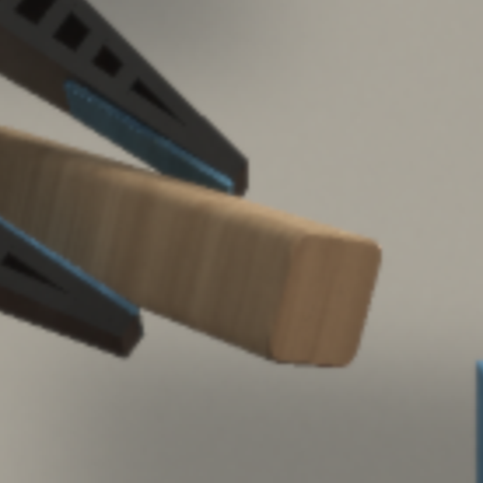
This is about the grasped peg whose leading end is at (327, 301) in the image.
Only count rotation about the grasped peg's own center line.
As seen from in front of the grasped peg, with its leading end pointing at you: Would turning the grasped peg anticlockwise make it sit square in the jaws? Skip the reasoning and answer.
no
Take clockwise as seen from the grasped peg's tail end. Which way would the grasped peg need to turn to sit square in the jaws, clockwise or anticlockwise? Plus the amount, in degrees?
anticlockwise, 30°
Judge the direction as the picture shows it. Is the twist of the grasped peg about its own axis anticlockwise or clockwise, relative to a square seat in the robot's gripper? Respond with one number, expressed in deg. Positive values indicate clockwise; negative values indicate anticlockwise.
-30
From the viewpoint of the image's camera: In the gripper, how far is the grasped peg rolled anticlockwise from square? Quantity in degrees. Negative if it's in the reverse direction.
30
